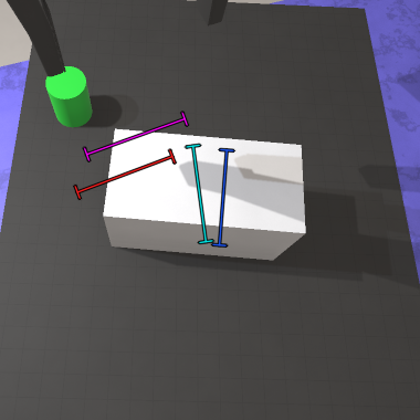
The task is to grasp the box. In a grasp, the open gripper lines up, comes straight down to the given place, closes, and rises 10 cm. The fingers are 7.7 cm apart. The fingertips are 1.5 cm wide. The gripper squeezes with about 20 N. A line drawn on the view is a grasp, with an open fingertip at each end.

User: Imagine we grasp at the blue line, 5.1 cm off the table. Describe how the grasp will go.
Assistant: It's held firmly, and lifts cleanly.
